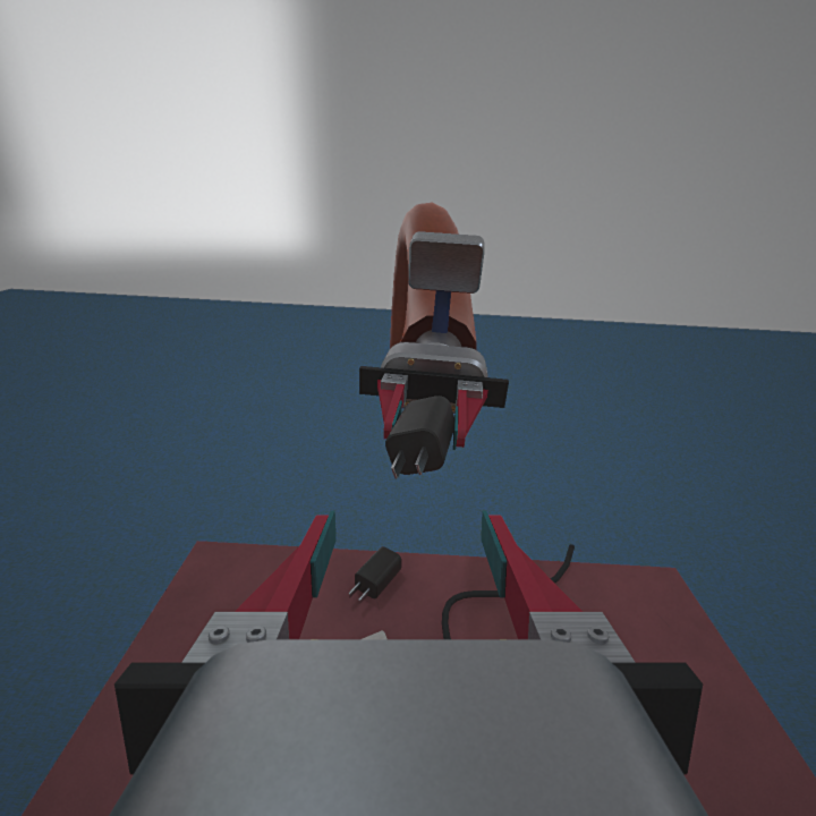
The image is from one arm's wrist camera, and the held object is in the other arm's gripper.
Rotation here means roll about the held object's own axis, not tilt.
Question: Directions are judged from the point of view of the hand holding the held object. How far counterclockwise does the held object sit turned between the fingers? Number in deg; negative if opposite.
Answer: -21
